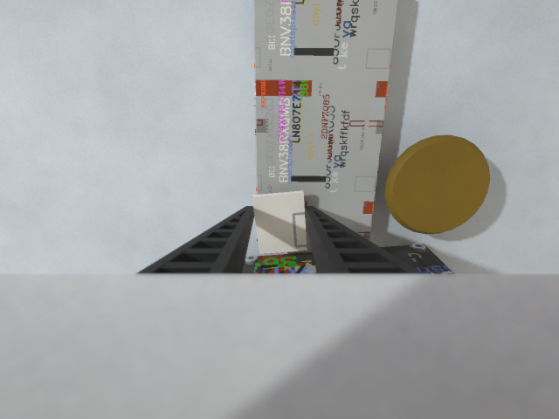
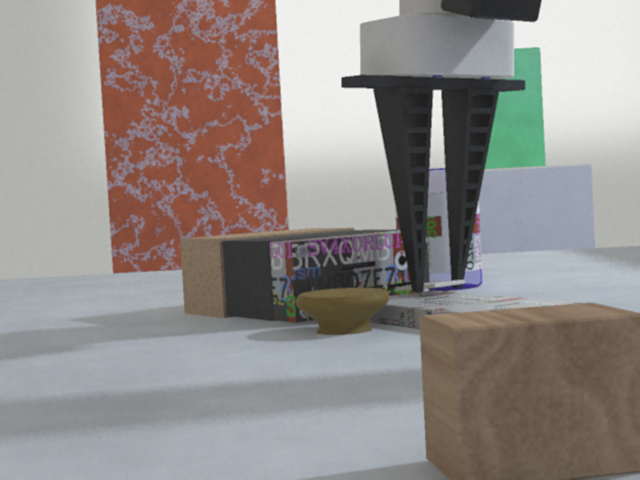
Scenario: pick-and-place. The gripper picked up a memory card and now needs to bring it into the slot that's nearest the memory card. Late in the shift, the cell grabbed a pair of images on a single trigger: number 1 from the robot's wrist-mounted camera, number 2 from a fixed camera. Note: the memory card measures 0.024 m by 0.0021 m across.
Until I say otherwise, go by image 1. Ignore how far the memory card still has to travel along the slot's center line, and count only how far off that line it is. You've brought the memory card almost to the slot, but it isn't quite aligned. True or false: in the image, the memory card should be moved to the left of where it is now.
True
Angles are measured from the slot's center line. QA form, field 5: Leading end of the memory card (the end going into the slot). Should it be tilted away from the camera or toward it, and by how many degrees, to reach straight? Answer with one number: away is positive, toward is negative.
-6°
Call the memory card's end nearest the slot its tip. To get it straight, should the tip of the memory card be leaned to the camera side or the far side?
Lean it 6° to the camera side.
